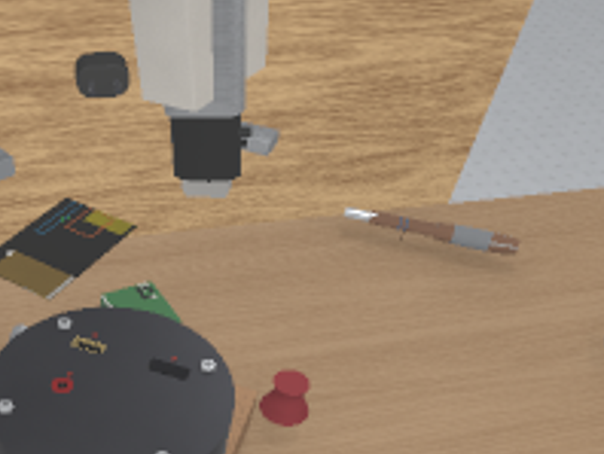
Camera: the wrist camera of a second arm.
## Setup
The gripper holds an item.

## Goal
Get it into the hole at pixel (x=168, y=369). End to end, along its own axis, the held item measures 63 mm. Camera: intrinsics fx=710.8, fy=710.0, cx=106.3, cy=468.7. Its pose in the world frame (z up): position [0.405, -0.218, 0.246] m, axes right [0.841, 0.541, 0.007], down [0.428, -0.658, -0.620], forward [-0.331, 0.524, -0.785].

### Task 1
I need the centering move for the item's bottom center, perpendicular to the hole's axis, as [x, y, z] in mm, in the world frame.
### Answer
[0.4, -16.5, 0.0]
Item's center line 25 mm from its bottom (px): [204, 116]
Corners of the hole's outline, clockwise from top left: [151, 357], [192, 369], [185, 381], [145, 369]

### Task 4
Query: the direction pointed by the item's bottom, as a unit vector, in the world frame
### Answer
[0.15, 0.04, -0.99]

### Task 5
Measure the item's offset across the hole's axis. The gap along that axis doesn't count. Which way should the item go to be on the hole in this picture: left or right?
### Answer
left

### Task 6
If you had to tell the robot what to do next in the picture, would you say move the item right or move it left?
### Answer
I'd say move it left.
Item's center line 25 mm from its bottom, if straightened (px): [217, 117]
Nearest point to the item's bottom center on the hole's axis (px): [184, 216]
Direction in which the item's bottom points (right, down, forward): [0.14, 0.65, 0.74]

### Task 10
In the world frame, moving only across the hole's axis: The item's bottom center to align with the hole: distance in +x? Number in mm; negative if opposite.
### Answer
0.4

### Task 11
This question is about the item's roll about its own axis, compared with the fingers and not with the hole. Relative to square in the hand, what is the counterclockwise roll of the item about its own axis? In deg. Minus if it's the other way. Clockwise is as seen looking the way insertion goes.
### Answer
24.3
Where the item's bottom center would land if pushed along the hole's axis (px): [187, 345]

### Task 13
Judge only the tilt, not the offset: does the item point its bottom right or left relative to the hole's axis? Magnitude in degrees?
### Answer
Right, 8.8 deg

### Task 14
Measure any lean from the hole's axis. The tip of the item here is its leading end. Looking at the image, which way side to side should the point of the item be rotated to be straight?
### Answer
Left
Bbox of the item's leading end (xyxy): [185, 188, 229, 197]

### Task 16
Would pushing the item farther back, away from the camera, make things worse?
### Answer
Yes

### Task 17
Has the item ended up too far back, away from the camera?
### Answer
Yes
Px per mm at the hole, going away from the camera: 1.8

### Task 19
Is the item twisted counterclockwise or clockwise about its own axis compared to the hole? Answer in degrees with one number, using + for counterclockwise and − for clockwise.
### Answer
4.6
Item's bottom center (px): [207, 193]
